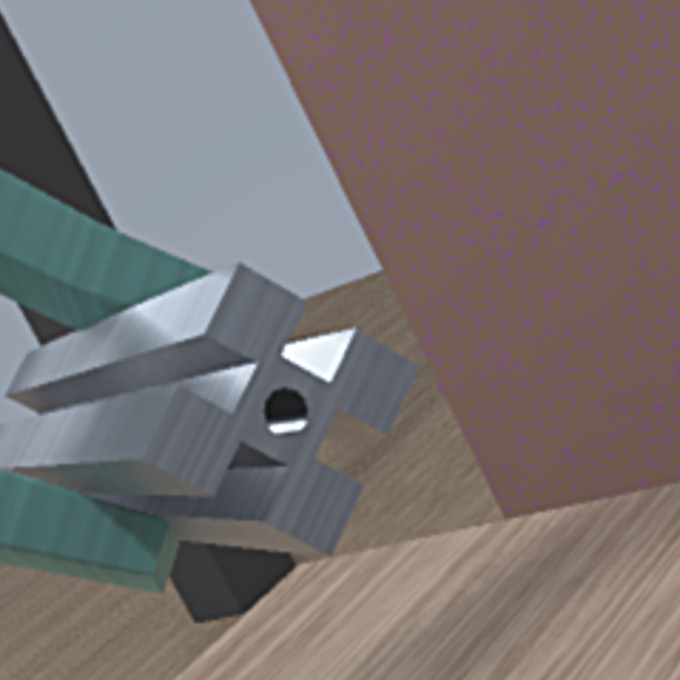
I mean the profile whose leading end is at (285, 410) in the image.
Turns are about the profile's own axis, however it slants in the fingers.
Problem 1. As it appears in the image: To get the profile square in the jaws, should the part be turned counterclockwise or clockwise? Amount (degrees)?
7° counterclockwise

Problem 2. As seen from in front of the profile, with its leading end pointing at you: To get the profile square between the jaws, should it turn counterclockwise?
Yes

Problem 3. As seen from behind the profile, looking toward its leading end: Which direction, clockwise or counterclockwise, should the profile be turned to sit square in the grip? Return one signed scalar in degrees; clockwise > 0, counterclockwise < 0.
+7

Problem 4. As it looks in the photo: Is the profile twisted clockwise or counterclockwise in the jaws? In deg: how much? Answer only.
7° clockwise
